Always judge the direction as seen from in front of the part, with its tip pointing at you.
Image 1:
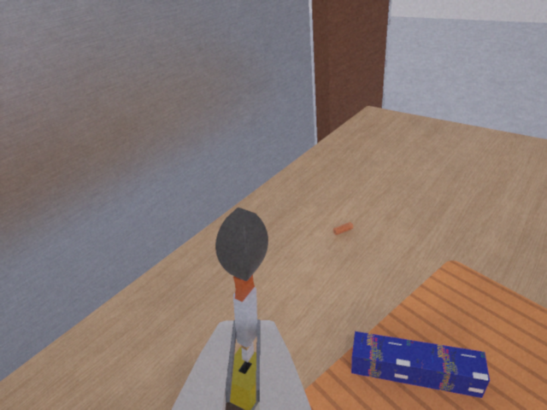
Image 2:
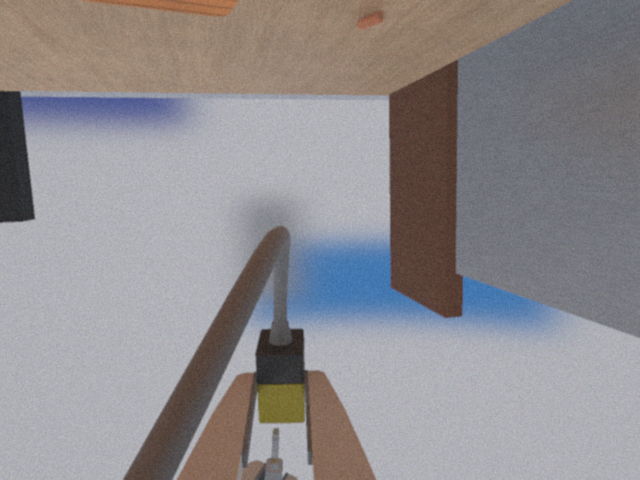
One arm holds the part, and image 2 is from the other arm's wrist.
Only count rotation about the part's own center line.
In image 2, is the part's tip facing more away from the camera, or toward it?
Toward
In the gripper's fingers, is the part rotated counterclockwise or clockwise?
Counterclockwise
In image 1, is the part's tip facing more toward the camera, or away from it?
Away
